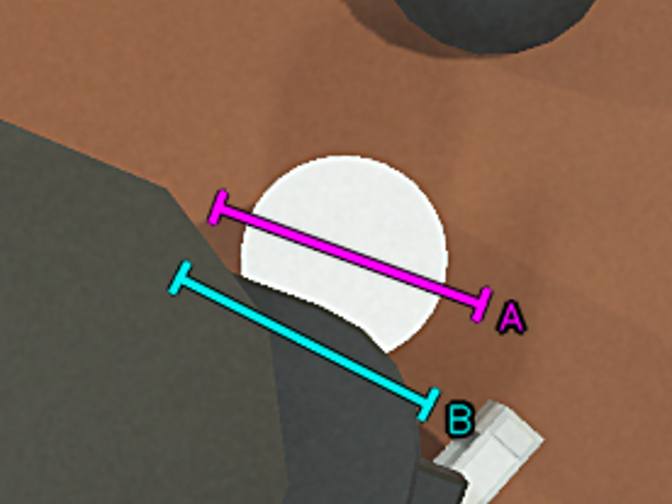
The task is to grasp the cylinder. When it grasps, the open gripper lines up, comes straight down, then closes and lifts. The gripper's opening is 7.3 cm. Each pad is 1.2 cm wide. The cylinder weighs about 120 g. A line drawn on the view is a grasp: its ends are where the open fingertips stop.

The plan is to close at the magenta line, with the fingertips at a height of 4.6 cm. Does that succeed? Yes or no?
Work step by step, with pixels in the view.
Open fingertips: (217, 207) and (481, 304)
Way in: clear.
The fingers overlap it by 1.6 cm from their tips.
Width at the pads: 5.1 cm
Once gripped, the pads press on it head-on.
Weight: about 120 g
Center of mass: (344, 263), 0.2 cm horizontally from the middle of where it's gripped
The pads can hold that.
Answer: Yes
